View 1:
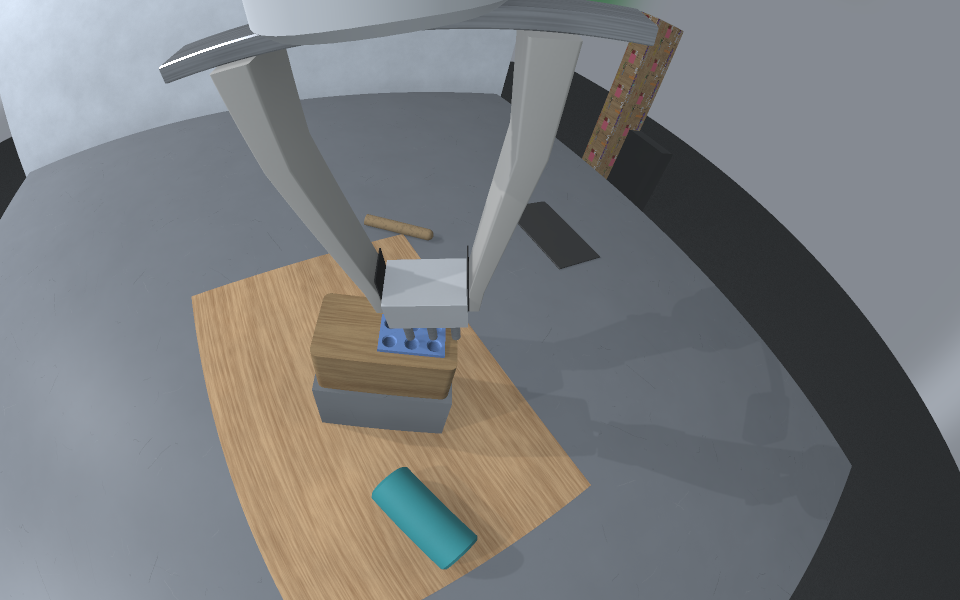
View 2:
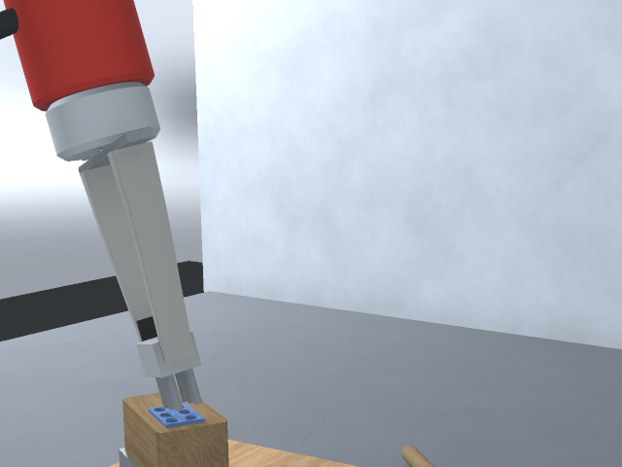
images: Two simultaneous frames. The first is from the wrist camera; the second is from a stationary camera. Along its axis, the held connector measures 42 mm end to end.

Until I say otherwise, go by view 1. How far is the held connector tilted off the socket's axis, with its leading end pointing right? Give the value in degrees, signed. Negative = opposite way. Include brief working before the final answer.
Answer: Leading end at (433, 326)
30 mm back along its center line: (427, 295)
If it were straight, that would be at (441, 287)
The difference has a component of 12.2 px left
At about 2.13 px/mm, that's 12.2 / 2.13 = 5.7 mm
Its upper end leans asin(5.7 / 30) = 11° that way, so its leading end points right
So: 11
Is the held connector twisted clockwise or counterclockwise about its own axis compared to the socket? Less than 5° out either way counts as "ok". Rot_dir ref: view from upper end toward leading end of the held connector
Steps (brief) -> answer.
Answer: Across its leading end, its midline runs from (408, 326) to (459, 326)
Matched to the socket, that would run from (408, 326) to (459, 326)
So it's rolled about 0°
So: ok
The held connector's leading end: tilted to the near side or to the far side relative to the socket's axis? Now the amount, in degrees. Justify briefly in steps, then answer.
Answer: Leading end at (433, 326)
30 mm back along its center line: (427, 295)
If it were straight, that would be at (441, 287)
The difference has a component of 9.0 px to the near side
At about 1.56 px/mm, that's 9.0 / 1.56 = 5.8 mm
Its upper end leans asin(5.8 / 30) = 11° that way, so its leading end points to the far side
So: 11° to the far side
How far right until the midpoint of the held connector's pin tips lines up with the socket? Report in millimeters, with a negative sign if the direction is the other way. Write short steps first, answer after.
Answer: Leading end at (433, 326), socket at (412, 334)
Gap along the axis ≈ 7.4 mm
Pushed straight in, it lands at (431, 334)
Its miss has a component of 19.1 px right
Scale that way ≈ 1.84 px/mm
Offset = 19.1 / 1.84 = 10.4 mm
So: -10.4
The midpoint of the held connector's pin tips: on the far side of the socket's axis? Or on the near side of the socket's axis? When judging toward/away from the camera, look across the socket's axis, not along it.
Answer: far side
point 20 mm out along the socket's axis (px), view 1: (415, 310)
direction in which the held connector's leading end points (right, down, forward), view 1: [-0.02, 0.52, 0.85]
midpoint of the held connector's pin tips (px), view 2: (182, 405)
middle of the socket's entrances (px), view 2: (175, 413)
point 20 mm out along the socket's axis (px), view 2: (174, 381)
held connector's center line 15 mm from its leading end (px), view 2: (176, 381)
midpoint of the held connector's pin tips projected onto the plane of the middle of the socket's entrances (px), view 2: (183, 417)
